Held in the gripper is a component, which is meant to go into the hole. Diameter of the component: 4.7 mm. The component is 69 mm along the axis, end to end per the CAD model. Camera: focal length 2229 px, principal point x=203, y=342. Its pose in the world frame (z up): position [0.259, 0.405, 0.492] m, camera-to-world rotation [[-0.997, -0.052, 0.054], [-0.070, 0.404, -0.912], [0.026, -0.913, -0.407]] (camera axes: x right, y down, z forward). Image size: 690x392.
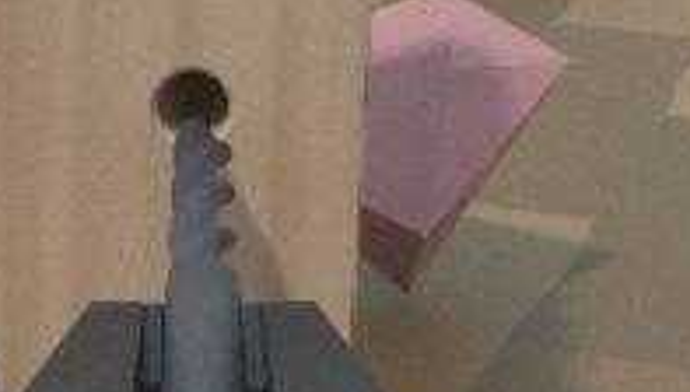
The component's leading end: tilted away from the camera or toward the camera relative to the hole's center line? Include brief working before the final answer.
If it were straight, the component would be seen about 19° from end-on
It's seen about 14° from end-on
Its rear end leans 19 - 14 = 5° toward the camera, so its leading end points away from the camera
Answer: away
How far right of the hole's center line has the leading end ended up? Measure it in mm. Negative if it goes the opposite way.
1.3
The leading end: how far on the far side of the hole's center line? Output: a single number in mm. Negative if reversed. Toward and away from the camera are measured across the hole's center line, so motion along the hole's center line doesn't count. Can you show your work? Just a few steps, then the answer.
Leading end at x=203, y=142, hole at x=193, y=108
Gap along the axis ≈ 1.4 mm
Pushed straight in, it lands at x=204, y=136
Its miss has a component of 24.7 px away from the camera
Scale that way ≈ 11.98 px/mm
Offset = 24.7 / 11.98 = 2.1 mm
Answer: 2.1
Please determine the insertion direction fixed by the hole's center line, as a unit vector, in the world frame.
[0.00, -1.00, 0.00]
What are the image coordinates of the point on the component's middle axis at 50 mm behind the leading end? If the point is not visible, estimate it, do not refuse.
x=203, y=349
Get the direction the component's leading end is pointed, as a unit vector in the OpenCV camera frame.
[0.00, -0.33, 0.95]
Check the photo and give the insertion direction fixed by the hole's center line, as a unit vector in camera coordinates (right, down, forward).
[0.07, -0.40, 0.91]
